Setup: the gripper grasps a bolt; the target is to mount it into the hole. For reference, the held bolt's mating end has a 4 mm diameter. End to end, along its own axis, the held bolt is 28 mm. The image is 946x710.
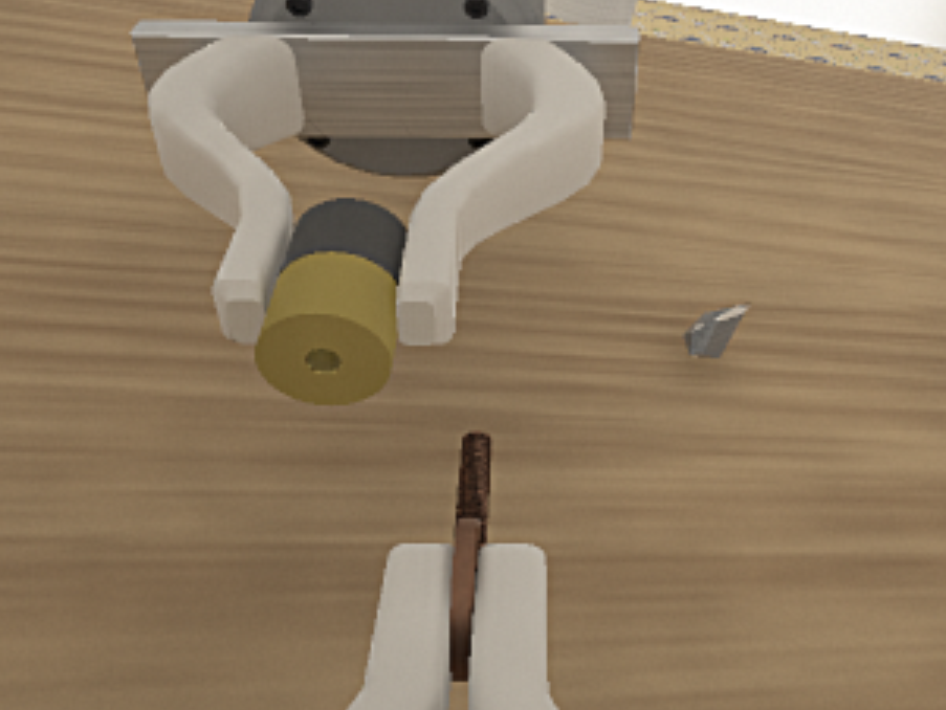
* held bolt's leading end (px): [476, 439]
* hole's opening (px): [323, 361]
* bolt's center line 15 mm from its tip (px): [469, 550]
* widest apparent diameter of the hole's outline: 34 px
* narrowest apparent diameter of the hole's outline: 23 px
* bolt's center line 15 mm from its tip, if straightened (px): [469, 550]
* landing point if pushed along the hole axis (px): [480, 382]

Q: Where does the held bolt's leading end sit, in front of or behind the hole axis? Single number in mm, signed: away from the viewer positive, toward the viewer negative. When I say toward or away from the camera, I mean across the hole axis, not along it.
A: 0
